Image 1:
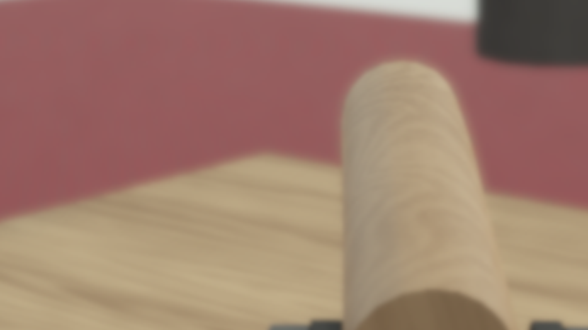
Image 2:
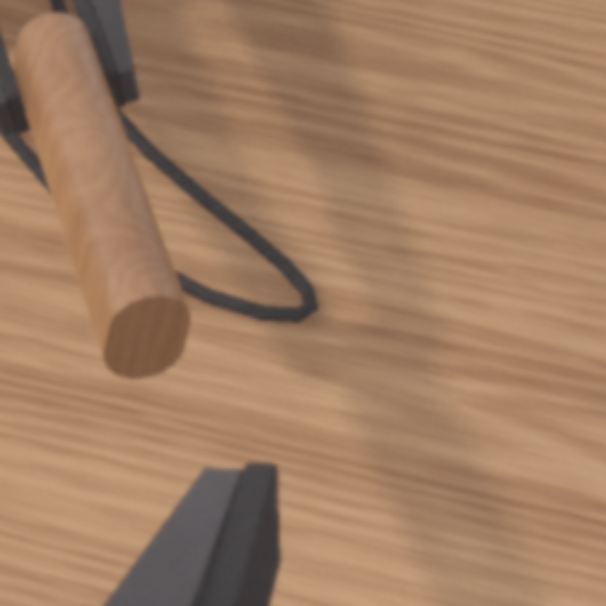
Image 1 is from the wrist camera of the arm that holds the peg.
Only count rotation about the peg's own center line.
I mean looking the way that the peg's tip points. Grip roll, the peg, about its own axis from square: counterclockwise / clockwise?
counterclockwise
